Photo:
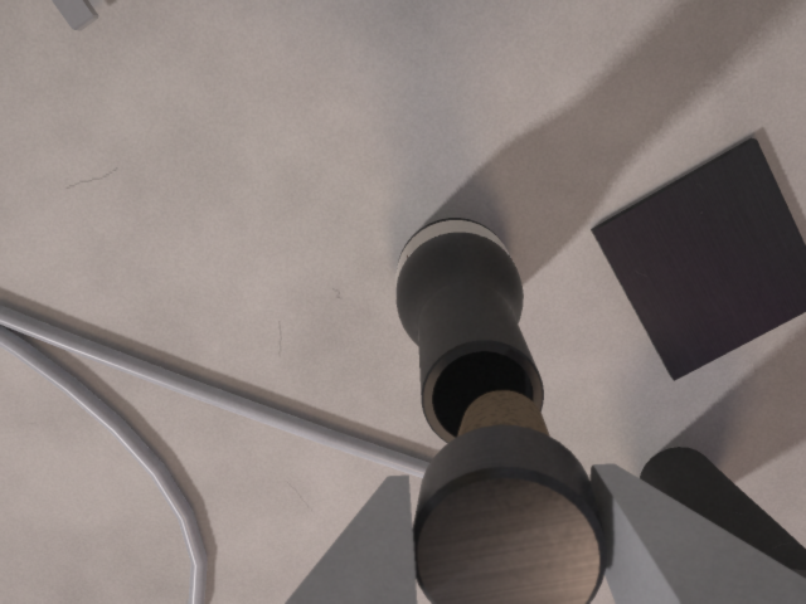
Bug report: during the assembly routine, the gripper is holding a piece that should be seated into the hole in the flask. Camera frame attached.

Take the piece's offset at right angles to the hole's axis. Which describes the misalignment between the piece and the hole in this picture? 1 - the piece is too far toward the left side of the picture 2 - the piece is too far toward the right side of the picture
2

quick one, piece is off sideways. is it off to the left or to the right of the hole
to the right

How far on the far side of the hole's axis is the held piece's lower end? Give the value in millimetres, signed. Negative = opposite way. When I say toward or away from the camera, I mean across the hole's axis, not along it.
3.1

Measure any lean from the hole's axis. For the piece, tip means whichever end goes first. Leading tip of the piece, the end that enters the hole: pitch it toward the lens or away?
Toward the lens

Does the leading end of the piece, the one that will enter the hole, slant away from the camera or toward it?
away

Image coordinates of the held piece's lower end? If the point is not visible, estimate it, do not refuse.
(503, 429)

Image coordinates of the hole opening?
(482, 398)

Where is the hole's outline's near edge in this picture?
(471, 352)

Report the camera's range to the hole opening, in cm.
13.5 cm

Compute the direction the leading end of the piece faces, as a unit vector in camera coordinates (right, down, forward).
[0.11, -0.26, 0.96]

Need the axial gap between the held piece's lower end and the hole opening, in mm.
6.9 mm

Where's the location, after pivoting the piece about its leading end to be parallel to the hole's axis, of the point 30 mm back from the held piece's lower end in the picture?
(531, 534)

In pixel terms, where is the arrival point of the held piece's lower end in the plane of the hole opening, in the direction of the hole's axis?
(498, 411)
